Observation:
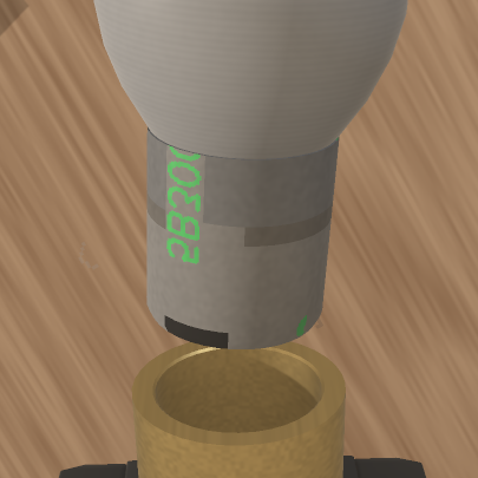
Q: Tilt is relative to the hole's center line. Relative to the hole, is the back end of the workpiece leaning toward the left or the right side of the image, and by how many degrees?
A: Toward the right side, 3.9 degrees
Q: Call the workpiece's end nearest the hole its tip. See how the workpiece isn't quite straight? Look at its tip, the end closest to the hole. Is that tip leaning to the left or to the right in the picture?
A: Left
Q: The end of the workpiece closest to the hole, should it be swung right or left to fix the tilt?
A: It should be swung right.
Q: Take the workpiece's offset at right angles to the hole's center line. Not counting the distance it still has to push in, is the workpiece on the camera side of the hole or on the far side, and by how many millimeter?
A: On the camera side, 1.7 mm.
